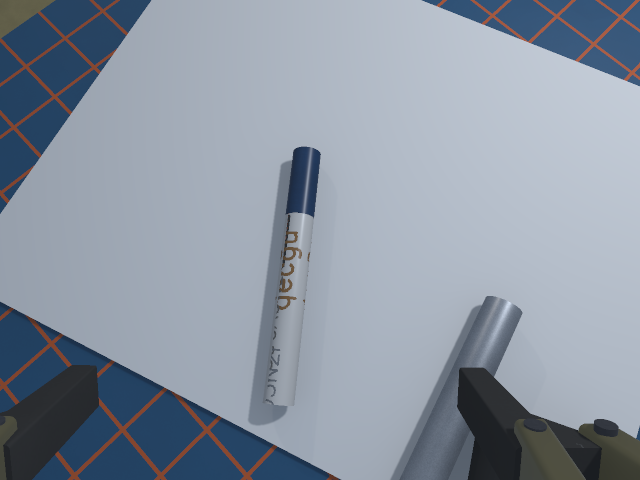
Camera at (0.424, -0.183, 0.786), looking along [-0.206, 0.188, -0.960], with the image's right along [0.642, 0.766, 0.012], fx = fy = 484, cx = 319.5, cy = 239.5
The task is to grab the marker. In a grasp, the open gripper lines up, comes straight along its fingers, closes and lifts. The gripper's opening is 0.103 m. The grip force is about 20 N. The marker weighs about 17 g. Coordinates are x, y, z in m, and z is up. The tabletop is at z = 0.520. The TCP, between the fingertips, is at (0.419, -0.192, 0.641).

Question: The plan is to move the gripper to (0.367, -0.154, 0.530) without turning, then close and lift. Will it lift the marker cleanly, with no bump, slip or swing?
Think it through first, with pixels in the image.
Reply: Open fingertips: (192, 260) and (382, 262)
Their height above the table: 0.010 m
Way in: clear.
The fingers overlap it by 0.009 m from their tips.
Width at the pads: 0.015 m
Once gripped, the pads press on it about 5° from head-on.
Weight: about 17 g
Center of mass: (293, 268)
The pads can hold that.
Answer: Yes
